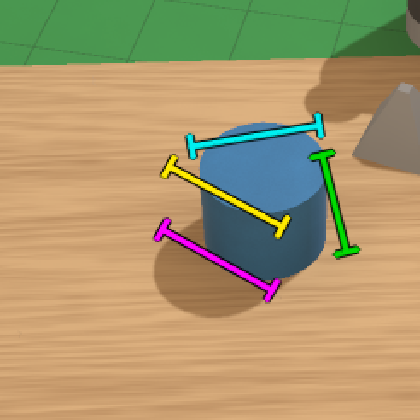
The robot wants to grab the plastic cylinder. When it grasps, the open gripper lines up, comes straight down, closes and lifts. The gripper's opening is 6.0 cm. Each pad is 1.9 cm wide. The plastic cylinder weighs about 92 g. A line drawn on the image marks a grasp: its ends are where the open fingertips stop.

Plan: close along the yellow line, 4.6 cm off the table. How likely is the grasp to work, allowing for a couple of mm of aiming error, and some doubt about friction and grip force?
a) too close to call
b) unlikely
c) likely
b
